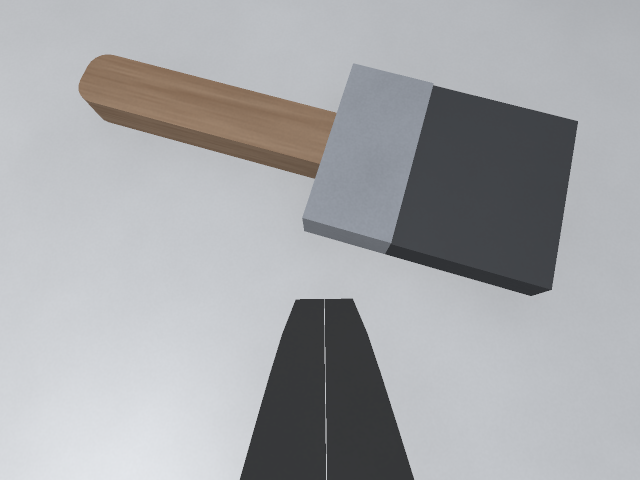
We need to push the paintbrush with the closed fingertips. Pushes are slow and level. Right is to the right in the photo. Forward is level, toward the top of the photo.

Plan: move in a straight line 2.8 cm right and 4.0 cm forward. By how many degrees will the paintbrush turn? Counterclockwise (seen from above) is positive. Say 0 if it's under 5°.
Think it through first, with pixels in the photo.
The push goes from (324, 315) to (416, 181).
In the photo, it goes mostly up.
The center of mass is at (358, 155).
The push's line passes right of the center of mass.
Pushing up, right of the center of mass, turns it counterclockwise.
Answer: 19

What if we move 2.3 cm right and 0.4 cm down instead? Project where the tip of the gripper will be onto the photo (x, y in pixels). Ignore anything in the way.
(403, 317)

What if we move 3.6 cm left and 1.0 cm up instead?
(183, 312)
